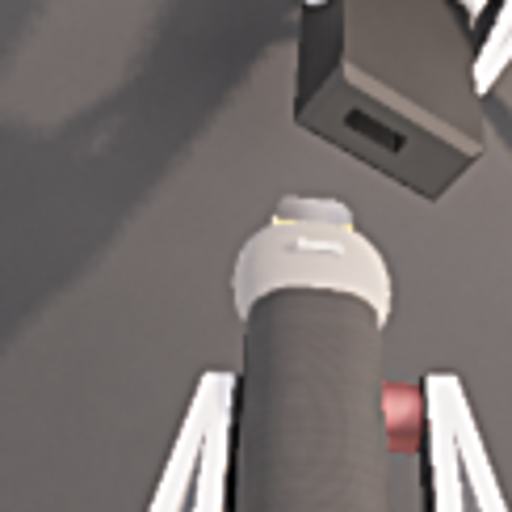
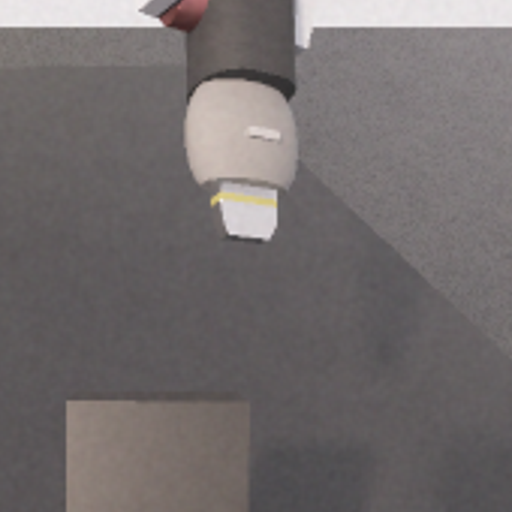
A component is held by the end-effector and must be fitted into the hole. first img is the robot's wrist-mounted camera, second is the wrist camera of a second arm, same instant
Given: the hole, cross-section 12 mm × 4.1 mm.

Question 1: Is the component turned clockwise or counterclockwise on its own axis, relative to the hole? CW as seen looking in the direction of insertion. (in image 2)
counterclockwise
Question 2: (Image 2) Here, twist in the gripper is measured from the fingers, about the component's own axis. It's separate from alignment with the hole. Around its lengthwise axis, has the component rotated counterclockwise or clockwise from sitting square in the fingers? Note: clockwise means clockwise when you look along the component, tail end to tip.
clockwise
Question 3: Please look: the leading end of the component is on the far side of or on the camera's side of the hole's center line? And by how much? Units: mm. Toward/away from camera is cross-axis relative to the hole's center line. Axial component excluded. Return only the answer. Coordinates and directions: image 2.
far side, 1 mm
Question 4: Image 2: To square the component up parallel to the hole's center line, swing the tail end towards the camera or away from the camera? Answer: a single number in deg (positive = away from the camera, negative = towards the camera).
0
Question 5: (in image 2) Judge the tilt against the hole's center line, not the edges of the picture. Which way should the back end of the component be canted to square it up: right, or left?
It should be canted right.
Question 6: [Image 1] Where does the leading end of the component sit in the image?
(312, 206)
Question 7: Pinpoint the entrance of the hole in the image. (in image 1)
(374, 131)
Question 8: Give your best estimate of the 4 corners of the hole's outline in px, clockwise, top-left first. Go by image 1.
(354, 106), (408, 139), (395, 154), (340, 122)
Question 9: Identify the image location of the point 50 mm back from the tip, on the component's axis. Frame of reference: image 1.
(312, 480)
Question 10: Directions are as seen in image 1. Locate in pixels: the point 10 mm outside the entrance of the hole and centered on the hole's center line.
(375, 166)
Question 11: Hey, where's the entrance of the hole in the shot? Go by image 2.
(178, 394)
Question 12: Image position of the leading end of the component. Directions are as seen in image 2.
(245, 239)
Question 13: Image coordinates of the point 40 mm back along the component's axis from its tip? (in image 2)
(238, 11)
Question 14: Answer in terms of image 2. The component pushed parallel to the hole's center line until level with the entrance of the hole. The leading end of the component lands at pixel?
(243, 395)
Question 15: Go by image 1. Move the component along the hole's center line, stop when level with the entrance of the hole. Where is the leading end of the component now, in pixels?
(317, 99)
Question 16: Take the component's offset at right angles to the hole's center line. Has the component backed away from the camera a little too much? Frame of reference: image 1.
No
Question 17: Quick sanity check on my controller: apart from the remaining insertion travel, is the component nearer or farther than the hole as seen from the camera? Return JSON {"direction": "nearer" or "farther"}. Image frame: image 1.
{"direction": "nearer"}
